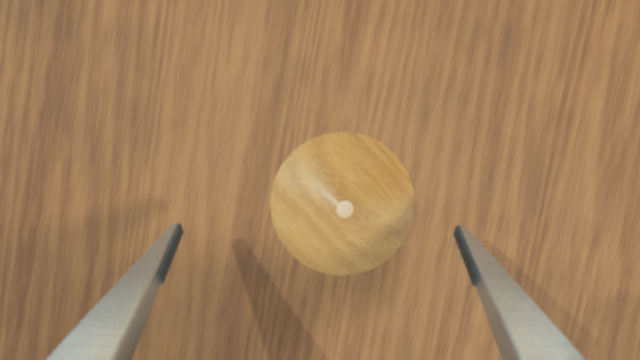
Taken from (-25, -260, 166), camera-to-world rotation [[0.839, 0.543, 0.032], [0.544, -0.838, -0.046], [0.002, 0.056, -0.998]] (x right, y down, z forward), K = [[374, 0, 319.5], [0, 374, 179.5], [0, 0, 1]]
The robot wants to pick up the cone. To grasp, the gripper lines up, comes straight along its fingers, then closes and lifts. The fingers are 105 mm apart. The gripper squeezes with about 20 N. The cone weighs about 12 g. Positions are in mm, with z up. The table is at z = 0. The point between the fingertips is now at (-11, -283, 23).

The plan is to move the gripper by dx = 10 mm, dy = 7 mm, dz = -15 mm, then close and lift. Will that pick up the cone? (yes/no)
no
